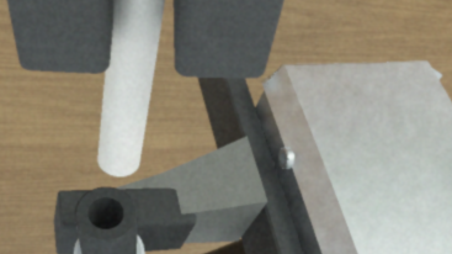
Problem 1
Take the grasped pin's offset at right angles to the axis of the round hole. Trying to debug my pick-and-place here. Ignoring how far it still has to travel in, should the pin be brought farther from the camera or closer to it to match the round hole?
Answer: Farther
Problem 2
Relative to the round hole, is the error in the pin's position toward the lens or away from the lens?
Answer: Toward the lens
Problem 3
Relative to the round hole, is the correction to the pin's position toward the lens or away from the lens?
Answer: Away from the lens
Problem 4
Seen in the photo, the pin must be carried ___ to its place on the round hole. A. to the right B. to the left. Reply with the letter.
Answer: B
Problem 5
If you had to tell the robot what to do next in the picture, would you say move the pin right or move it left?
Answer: I'd say move it left.
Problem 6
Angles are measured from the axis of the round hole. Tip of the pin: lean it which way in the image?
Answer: Right
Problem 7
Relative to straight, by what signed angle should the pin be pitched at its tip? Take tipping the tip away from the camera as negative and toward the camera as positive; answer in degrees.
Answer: -11°
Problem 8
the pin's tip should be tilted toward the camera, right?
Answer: no
